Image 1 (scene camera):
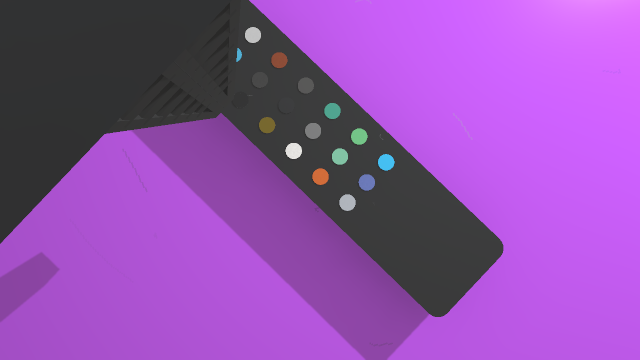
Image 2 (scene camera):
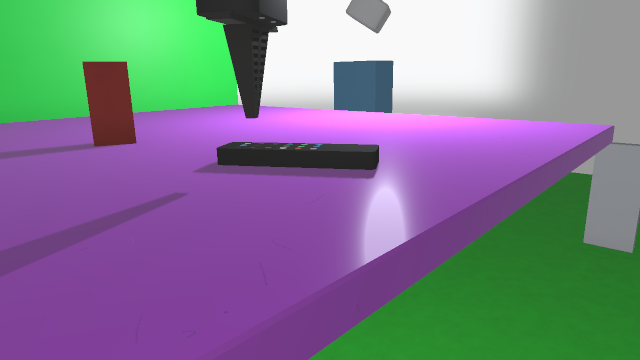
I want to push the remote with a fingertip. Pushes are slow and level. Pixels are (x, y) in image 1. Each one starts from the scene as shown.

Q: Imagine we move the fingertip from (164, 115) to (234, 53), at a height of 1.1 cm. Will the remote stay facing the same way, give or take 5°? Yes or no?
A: No

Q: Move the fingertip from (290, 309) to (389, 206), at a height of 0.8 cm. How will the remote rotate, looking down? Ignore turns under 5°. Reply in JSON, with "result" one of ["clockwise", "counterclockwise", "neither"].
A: {"result": "counterclockwise"}

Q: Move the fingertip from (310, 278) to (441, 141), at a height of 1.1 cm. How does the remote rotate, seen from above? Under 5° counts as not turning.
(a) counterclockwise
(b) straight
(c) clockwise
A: a
